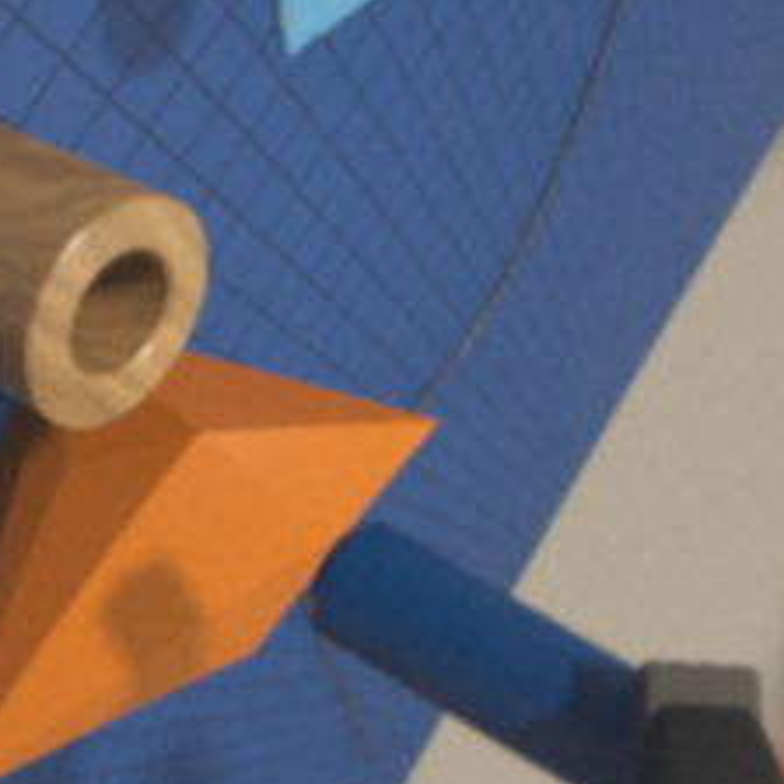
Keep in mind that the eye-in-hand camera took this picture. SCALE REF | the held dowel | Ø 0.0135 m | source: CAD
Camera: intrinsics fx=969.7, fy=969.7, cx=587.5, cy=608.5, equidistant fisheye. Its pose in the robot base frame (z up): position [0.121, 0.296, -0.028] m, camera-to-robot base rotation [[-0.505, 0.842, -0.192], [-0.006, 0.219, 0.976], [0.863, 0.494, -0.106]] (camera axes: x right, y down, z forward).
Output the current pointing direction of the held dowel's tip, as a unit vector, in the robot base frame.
[0.00, 0.00, -1.00]
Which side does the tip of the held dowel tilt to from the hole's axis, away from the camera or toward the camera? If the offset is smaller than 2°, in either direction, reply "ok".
ok
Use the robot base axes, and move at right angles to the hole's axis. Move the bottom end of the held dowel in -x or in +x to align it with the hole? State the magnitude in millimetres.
9.6 mm -x
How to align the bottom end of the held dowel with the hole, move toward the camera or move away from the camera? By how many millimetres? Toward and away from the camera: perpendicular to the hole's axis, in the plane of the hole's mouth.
10.8 mm toward
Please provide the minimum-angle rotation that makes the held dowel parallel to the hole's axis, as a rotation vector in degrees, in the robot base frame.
[0, 0, 0]
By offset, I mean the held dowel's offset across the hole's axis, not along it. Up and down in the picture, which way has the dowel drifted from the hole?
Down
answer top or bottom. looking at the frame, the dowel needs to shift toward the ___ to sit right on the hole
top
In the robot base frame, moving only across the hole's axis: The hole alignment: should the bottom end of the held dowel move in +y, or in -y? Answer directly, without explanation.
-y
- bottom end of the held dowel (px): (335, 568)
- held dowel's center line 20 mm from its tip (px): (499, 666)
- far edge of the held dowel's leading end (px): (349, 573)
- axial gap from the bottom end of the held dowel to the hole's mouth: 32.1 mm
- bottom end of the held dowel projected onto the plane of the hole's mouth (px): (119, 434)
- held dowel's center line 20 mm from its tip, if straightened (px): (499, 666)
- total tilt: 0°
